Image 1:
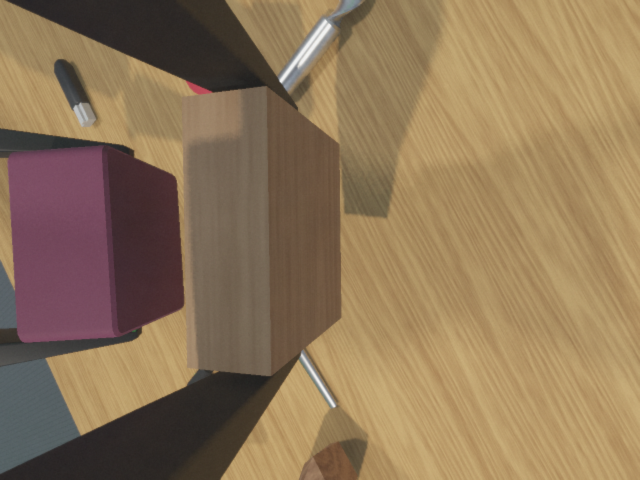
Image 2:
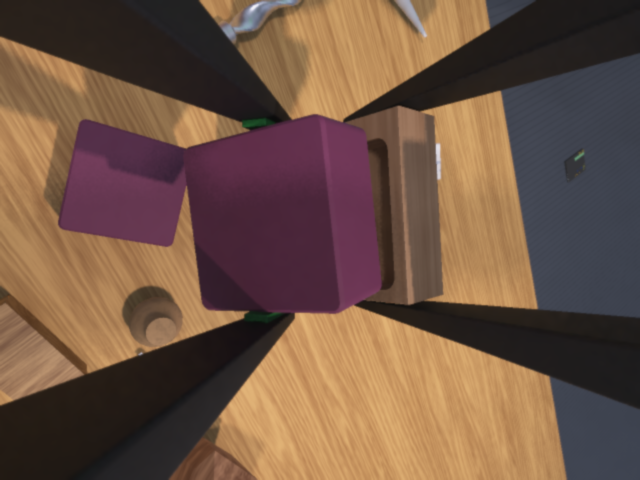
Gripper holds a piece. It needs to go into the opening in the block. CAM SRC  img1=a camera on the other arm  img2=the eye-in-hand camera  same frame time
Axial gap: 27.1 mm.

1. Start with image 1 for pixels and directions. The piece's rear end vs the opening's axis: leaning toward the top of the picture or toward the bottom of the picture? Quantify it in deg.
down, 3.4°

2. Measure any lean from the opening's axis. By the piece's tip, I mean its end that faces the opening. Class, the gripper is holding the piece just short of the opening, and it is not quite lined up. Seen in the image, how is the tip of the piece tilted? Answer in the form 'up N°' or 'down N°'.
up 3.4°

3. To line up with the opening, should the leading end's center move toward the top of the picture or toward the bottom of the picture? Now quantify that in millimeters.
0 mm

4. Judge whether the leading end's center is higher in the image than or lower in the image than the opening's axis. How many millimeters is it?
0 mm

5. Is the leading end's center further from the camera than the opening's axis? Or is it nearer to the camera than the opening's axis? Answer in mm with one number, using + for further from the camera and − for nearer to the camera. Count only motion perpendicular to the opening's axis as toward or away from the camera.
-12

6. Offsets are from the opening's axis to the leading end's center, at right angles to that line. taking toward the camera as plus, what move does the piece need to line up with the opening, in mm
-12 mm

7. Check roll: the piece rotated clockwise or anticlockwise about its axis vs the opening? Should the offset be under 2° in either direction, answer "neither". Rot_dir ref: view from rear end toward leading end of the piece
neither

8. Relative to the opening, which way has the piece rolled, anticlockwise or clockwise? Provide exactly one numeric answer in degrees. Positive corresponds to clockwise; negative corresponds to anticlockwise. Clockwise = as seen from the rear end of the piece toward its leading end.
-1.3

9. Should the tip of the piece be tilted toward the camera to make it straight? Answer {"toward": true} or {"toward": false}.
{"toward": true}

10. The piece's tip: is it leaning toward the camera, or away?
away

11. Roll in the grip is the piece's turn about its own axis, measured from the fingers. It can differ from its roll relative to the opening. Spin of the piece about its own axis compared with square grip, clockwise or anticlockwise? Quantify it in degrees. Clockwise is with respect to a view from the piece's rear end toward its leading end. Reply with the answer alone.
anticlockwise, 5.1°
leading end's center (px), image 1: (153, 241)
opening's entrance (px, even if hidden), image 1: (244, 239)
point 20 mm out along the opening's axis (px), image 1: (192, 239)
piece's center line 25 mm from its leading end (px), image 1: (77, 246)
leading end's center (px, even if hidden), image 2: (304, 218)
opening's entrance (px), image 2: (335, 218)
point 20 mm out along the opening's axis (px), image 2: (298, 219)
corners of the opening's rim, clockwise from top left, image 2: (287, 160), (387, 135), (395, 290), (295, 283)
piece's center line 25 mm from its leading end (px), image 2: (258, 222)
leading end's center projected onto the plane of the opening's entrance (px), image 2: (357, 216)
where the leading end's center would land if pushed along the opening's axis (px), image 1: (226, 240)
